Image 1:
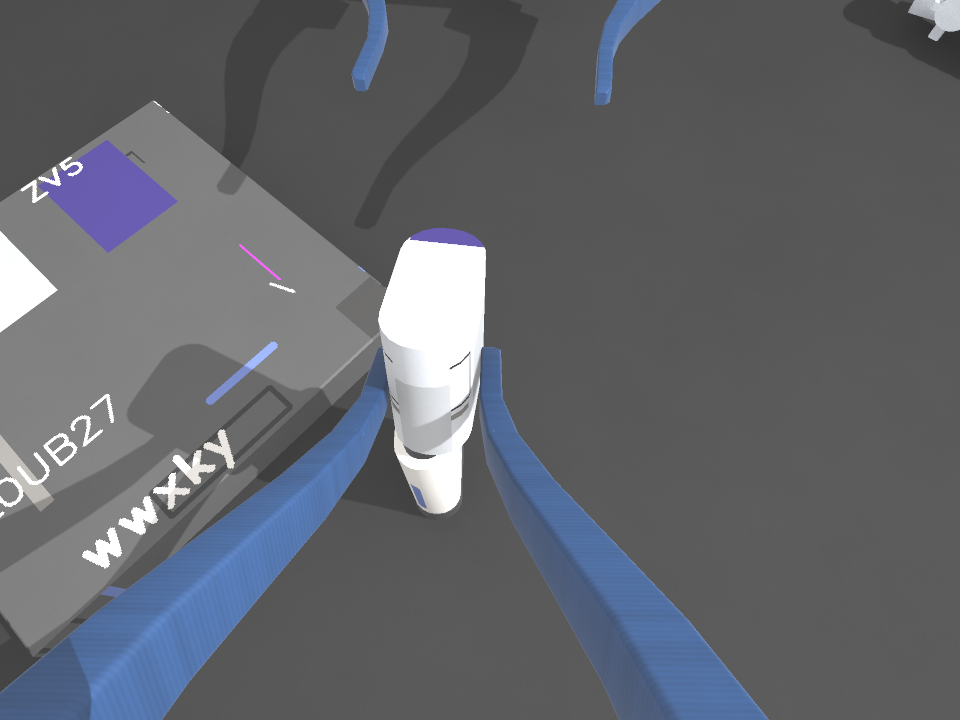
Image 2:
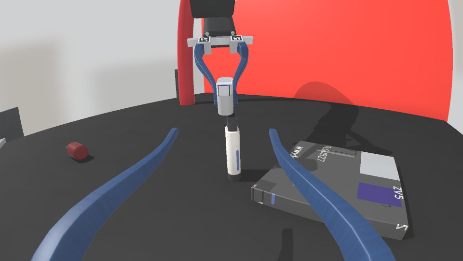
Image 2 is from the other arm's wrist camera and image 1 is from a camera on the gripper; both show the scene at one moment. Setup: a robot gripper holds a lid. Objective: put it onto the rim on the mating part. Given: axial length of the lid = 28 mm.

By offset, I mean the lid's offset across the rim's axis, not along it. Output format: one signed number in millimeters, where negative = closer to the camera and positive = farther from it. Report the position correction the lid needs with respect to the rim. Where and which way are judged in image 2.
-3.1

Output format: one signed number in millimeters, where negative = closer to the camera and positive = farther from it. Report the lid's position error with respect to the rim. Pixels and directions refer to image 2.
3.1

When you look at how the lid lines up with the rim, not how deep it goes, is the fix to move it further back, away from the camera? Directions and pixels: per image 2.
No

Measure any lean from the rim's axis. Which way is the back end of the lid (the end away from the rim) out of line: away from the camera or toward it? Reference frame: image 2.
Toward it

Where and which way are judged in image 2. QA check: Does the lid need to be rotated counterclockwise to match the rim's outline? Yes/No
Yes

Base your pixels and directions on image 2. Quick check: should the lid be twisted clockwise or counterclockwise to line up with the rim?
counterclockwise

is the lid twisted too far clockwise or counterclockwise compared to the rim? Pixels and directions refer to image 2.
clockwise

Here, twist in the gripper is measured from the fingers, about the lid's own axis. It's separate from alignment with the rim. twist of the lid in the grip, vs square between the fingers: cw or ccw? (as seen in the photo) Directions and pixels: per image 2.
cw

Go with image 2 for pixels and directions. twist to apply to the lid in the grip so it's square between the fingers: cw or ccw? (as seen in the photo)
ccw

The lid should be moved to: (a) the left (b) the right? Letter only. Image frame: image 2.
b
